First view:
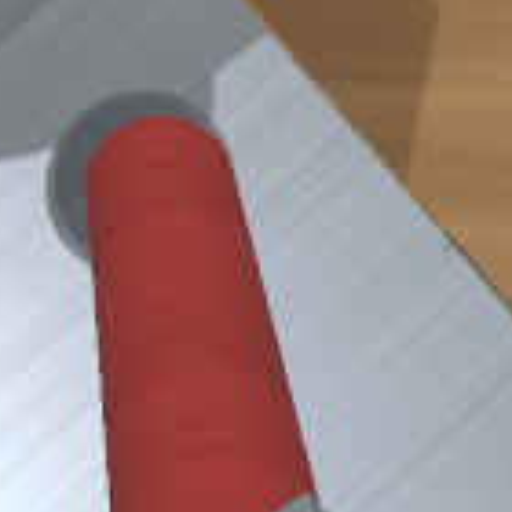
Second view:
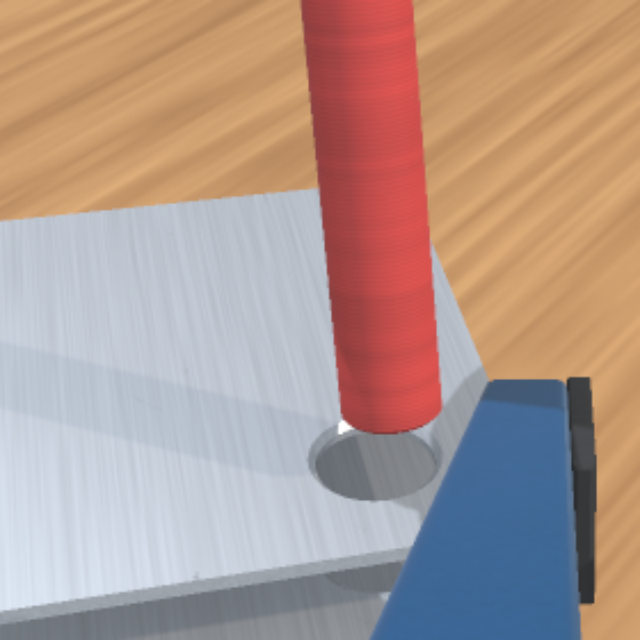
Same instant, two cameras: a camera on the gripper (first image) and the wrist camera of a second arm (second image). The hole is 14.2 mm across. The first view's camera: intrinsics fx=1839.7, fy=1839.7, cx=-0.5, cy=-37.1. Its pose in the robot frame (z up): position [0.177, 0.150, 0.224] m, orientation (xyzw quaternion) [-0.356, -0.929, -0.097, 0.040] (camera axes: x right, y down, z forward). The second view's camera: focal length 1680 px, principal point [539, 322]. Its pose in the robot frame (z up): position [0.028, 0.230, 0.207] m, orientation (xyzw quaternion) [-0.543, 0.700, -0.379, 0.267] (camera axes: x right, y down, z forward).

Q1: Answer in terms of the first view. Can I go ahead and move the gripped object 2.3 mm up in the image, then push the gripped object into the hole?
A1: No. That move goes the wrong way. Swing the gripped object's rear end 9° right and 9° up in the image, pivoting on its leading end. Shift the gripped object 2.3 mm down in the image. Then guide it straight in.
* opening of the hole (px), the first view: [140, 184]
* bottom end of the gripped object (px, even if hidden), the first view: [159, 180]
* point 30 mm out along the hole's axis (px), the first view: [238, 306]
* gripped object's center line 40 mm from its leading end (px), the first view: [208, 474]
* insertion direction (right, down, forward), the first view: [-0.14, -0.15, 0.98]
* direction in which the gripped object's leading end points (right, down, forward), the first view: [0.01, -0.31, 0.95]
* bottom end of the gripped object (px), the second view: [392, 414]
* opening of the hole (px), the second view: [375, 457]
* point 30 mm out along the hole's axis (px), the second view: [370, 242]
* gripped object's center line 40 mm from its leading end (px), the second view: [363, 75]
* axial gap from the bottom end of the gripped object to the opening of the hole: 7.2 mm
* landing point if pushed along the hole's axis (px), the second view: [392, 462]
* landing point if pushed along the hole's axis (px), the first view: [139, 157]
